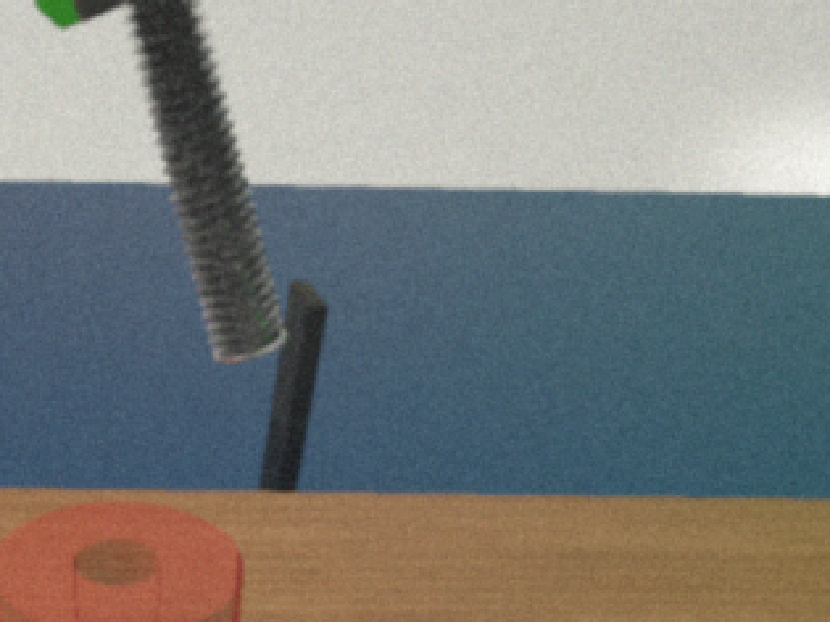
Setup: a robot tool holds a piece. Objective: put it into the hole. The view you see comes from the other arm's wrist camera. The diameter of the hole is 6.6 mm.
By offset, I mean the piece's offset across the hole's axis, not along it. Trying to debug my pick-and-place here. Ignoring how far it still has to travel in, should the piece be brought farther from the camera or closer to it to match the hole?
Closer
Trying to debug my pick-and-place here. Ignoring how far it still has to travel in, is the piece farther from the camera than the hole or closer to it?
Farther
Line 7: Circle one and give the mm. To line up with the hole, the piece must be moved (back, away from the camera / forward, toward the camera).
Forward, toward the camera, 14 mm
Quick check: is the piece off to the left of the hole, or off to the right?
It's off to the right.
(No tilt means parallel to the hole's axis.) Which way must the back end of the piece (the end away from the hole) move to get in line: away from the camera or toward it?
Toward it
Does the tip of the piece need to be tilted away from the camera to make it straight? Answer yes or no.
yes
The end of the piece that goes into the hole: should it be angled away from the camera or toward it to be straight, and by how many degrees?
Away from the camera, 3.2°
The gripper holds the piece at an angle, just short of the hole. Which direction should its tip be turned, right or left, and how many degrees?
Left, 18.2 degrees
